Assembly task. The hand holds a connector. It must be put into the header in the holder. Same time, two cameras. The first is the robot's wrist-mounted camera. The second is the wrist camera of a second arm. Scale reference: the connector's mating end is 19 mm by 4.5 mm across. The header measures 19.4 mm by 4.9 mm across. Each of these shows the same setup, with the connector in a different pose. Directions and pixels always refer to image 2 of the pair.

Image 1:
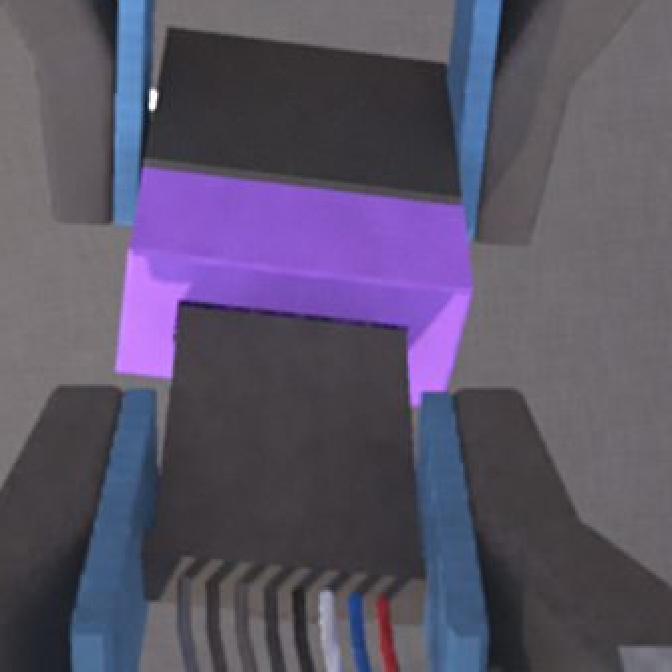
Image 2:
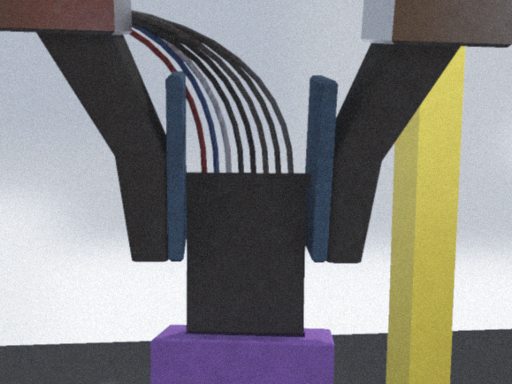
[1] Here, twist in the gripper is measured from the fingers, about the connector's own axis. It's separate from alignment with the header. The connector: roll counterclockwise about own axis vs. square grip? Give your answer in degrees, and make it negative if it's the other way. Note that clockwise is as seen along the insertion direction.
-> -8

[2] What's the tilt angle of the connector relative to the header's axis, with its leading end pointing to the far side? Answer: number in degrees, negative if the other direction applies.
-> 0

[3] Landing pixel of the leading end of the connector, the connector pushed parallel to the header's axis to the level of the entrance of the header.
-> (245, 332)

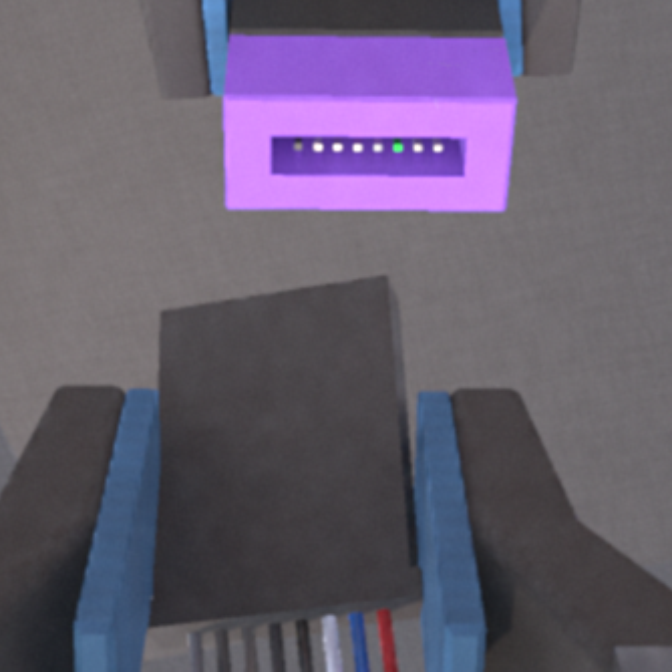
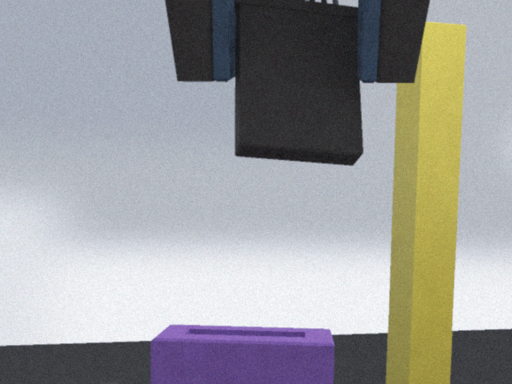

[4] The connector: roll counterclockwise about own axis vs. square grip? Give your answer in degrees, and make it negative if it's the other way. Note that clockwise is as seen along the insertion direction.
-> 15

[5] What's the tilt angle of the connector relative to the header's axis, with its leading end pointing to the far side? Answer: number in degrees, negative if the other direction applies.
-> -20

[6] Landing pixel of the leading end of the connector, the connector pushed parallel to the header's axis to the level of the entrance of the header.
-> (294, 341)

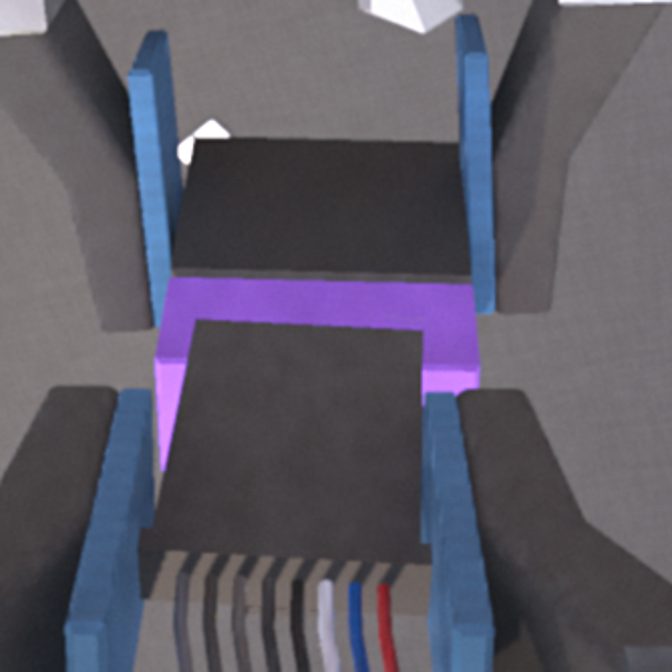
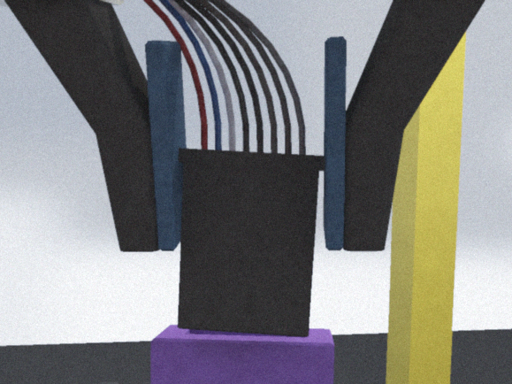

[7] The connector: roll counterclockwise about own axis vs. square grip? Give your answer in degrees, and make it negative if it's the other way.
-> 0

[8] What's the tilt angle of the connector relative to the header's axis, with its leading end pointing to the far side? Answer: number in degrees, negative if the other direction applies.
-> 2

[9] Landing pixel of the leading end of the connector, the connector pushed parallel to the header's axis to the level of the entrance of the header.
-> (243, 347)

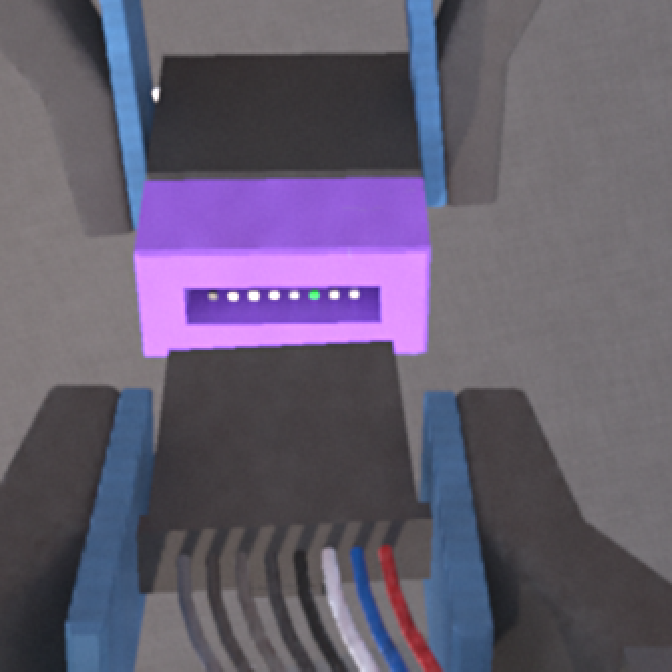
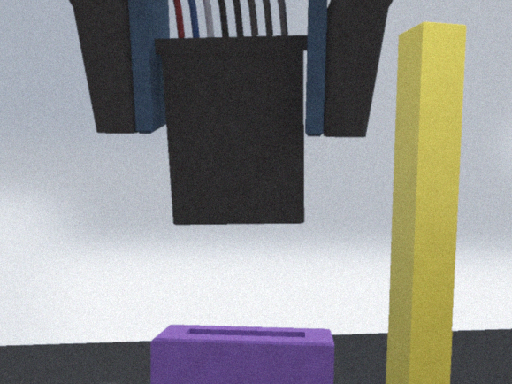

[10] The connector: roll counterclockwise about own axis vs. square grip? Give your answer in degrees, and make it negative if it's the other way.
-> 2

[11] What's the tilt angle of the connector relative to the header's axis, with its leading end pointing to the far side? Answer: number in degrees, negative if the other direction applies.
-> 14

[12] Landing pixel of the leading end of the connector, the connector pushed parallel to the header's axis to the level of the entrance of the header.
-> (237, 344)

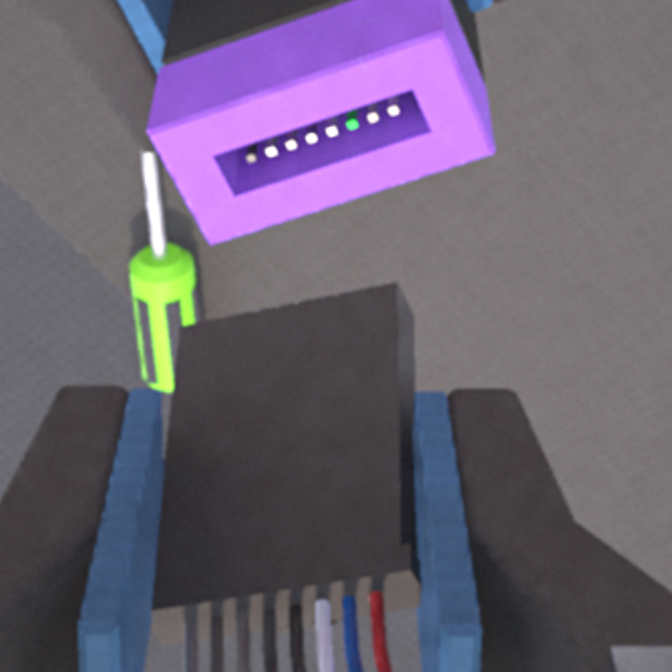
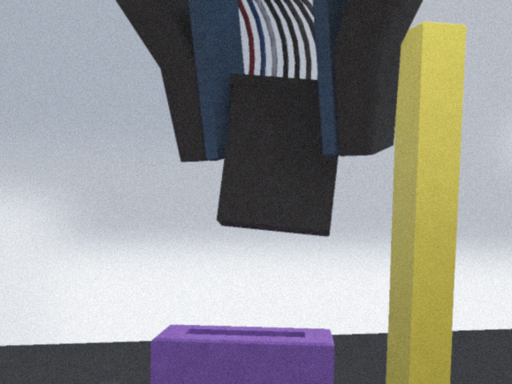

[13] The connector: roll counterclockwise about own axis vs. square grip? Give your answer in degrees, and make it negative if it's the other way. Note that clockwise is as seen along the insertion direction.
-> 20

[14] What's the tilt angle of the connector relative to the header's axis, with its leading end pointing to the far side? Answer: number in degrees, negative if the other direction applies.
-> -10

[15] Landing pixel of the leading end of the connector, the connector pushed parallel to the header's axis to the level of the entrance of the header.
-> (271, 328)
